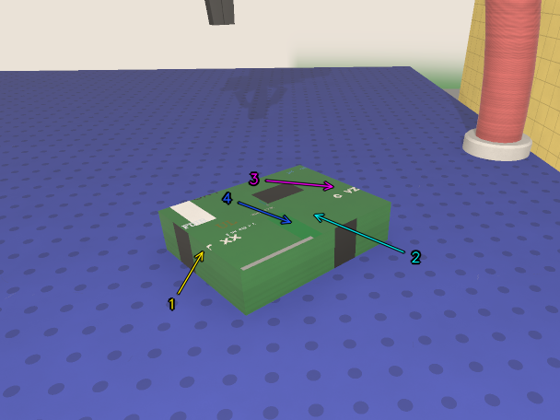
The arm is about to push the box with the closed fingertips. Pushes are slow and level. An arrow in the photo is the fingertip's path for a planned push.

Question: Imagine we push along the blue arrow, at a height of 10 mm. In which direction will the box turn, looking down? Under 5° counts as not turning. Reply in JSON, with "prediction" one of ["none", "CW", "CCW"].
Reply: {"prediction": "CW"}
